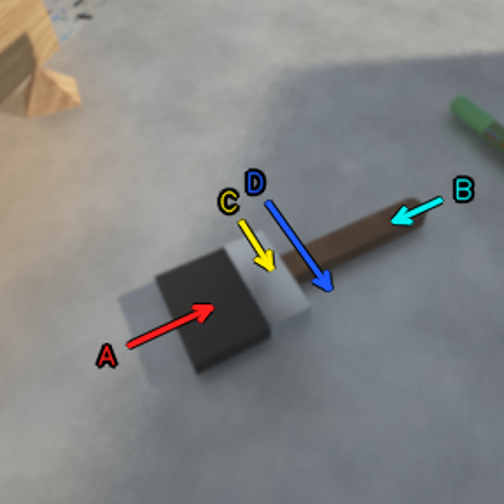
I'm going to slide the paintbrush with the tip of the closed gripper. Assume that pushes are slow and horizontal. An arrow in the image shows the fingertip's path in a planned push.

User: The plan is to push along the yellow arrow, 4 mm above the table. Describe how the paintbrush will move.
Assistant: It slides along with almost no turn.
